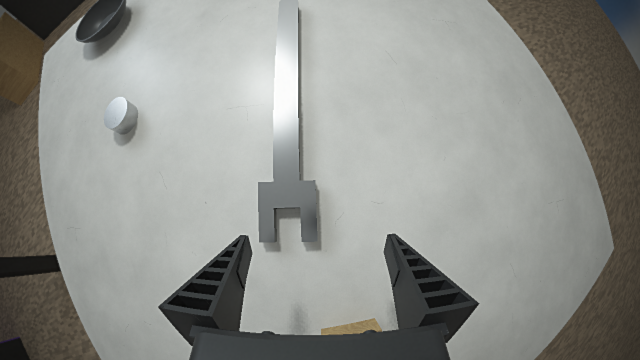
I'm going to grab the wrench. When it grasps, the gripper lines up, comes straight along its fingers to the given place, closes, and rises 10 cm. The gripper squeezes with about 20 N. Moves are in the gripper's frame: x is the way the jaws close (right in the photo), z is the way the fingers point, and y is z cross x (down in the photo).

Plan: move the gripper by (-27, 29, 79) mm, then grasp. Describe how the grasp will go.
It swings in the fingers, since they grip too far from its center of mass.

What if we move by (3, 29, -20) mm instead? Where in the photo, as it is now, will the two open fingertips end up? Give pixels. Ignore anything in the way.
(259, 303) and (388, 301)

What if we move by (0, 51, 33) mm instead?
(270, 260) and (366, 259)

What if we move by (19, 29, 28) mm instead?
(291, 246) and (396, 243)

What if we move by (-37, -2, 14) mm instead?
(199, 224) and (319, 226)

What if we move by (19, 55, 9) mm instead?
(292, 289) and (394, 285)

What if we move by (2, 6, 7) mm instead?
(257, 243) and (384, 242)

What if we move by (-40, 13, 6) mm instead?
(197, 248) and (314, 252)

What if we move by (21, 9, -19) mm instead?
(286, 282) and (424, 276)
